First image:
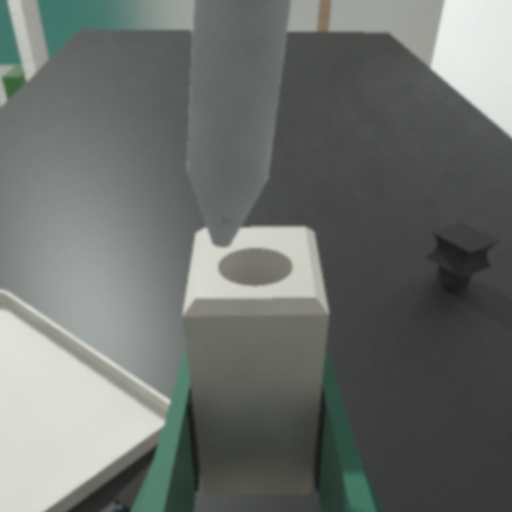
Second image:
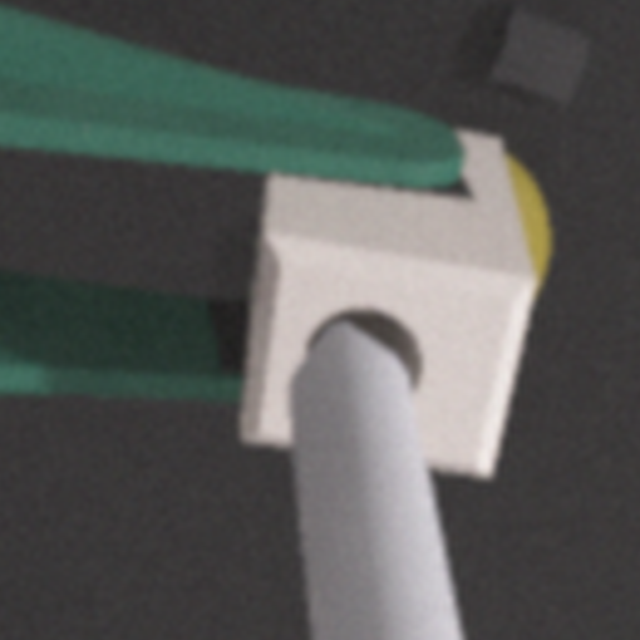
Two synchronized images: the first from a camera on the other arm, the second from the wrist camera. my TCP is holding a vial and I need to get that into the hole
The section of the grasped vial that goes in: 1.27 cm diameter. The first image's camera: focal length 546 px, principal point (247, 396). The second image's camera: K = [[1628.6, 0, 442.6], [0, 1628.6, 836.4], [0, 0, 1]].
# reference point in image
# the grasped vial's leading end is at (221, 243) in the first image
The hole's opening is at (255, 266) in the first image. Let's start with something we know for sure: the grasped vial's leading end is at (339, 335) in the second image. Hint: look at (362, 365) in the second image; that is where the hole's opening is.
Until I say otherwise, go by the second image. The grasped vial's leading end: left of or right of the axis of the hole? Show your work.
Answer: Leading end at (339, 335), hole at (362, 365)
Gap along the axis ≈ 6.3 mm
Pushed straight in, it lands at (339, 312)
Its miss has a component of 21.9 px left
Scale that way ≈ 9.0 px/mm
Offset = 21.9 / 9.0 = 2.4 mm
Answer: left
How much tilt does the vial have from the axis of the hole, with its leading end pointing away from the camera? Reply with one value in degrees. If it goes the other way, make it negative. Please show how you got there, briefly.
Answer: If it were straight, the vial would be seen about 23° from end-on
It's seen about 31° from end-on
Its tail end leans 31 - 23 = 8° away from the camera, so its leading end points towards the camera
Answer: -8
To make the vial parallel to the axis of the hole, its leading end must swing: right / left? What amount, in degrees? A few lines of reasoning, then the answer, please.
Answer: Leading end at (339, 335)
30 mm back along its center line: (365, 506)
If it were straight, that would be at (341, 467)
The difference has a component of 23.5 px right
At about 10.66 px/mm, that's 23.5 / 10.66 = 2.2 mm
Its tail end leans asin(2.2 / 30) = 4° that way, so its leading end points left
Answer: 4 degrees right
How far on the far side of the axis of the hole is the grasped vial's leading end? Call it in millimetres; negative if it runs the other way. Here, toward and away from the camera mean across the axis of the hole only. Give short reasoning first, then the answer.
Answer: The second image: leading end at (339, 335), hole at (362, 365)
The first image: leading end at (221, 243), hole at (255, 266)
Let g be the gap along the axis, d the offset away from the second image's camera, and s the offset to the right in the second image
s ≈ -2.4 mm
In the second image it looks -3.2 mm out along the axis: 0.41 g + 0.91 d + 0.01 s = -3.2
In the first image it looks 3.7 mm out along the axis: 0.87 g + 0.09 d + 0.49 s = 3.7
Solving: g = 6.3 mm, d = -6.3 mm
Answer: -6.3
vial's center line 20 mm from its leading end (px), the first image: (232, 112)
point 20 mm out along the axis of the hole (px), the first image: (254, 151)
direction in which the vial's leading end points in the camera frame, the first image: [-0.11, 0.79, 0.60]
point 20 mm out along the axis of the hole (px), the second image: (365, 447)
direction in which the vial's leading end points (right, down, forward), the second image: [-0.12, -0.74, 0.66]
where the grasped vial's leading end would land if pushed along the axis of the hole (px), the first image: (223, 276)
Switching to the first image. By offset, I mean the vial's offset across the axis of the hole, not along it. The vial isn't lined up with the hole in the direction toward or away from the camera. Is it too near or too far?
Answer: Too near
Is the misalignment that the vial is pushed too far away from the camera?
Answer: No
